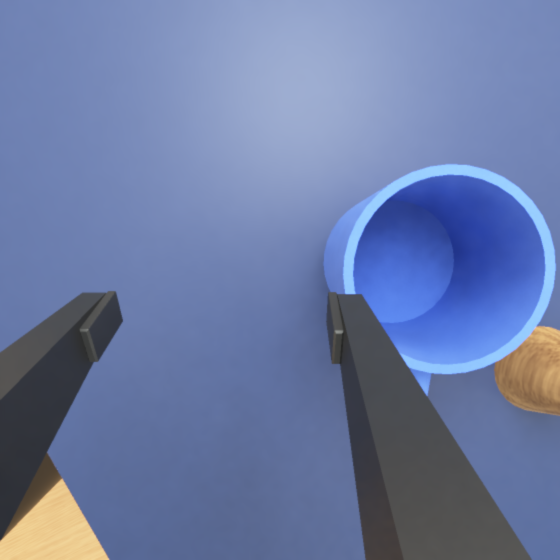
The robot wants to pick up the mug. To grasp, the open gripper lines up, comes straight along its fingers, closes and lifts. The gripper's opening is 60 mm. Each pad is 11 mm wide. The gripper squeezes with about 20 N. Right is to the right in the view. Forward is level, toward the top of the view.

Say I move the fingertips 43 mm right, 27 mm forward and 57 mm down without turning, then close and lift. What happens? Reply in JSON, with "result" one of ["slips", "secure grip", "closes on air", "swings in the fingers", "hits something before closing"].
{"result": "secure grip"}

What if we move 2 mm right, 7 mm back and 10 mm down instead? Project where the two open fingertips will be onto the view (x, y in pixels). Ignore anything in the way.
[141, 323] and [331, 325]

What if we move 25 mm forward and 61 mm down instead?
[176, 228] and [314, 228]
